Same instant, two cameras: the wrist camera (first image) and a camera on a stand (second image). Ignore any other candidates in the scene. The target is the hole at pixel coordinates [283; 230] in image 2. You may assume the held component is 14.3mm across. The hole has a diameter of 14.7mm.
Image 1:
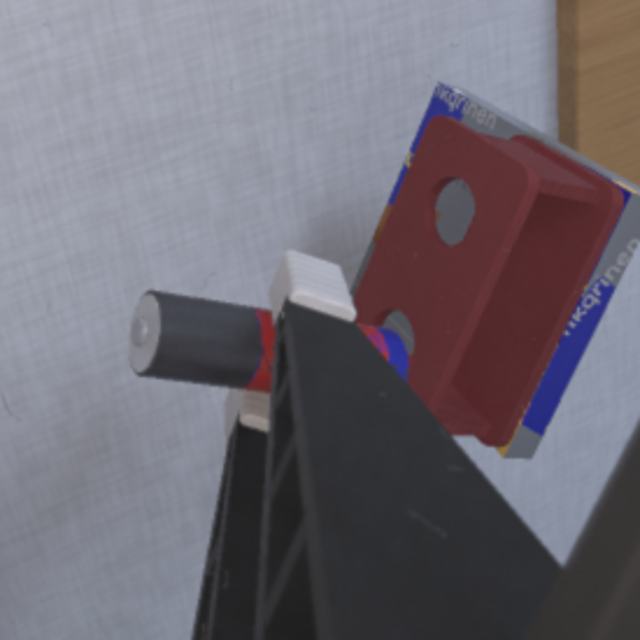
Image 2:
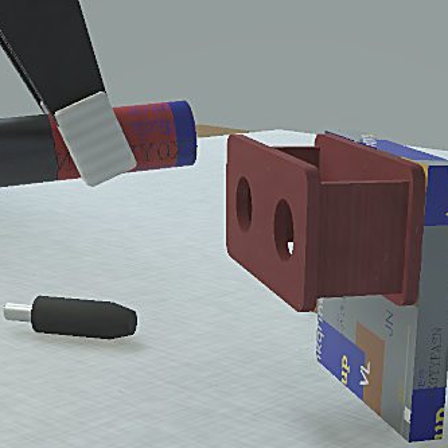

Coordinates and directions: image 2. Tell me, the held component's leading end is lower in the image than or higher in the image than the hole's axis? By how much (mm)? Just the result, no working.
higher, 22.3 mm
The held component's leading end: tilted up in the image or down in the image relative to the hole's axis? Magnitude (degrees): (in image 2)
up, 5.2 deg
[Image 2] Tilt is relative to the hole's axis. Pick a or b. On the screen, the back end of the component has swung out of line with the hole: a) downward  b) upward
a
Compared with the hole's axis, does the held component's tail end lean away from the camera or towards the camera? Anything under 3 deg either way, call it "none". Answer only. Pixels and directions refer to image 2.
none
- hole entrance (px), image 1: (390, 342)
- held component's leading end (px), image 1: (386, 368)
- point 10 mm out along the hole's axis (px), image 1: (354, 338)
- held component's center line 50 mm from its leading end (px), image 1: (143, 332)
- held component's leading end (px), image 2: (190, 132)
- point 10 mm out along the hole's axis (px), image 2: (241, 232)
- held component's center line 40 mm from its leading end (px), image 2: (9, 152)
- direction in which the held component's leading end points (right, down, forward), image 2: [0.95, -0.17, 0.27]
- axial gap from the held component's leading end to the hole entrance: 20.2 mm
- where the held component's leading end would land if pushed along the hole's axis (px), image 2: (275, 132)
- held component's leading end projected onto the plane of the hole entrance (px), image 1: (465, 374)
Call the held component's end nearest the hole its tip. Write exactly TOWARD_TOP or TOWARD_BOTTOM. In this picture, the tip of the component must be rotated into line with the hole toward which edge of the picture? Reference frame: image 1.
TOWARD_TOP
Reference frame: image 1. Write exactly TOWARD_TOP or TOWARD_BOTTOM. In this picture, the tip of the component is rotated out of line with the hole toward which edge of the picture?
TOWARD_BOTTOM
